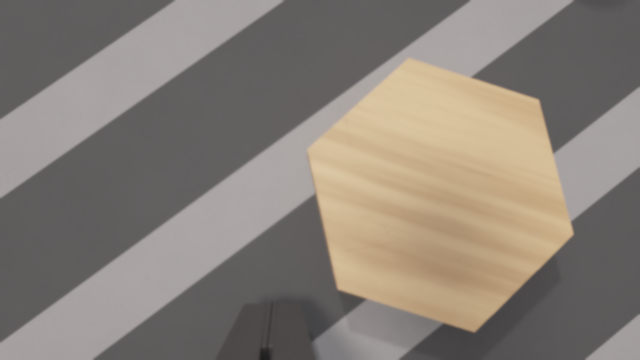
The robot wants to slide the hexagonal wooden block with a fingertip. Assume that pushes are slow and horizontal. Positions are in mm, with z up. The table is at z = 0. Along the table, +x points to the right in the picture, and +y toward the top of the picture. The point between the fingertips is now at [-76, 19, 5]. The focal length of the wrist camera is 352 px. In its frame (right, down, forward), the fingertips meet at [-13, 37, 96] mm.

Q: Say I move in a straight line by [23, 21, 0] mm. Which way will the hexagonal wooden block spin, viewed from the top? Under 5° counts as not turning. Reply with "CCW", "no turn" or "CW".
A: no turn

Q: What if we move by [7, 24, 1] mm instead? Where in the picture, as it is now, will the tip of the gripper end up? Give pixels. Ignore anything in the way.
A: [300, 227]

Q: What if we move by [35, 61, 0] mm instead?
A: [397, 99]
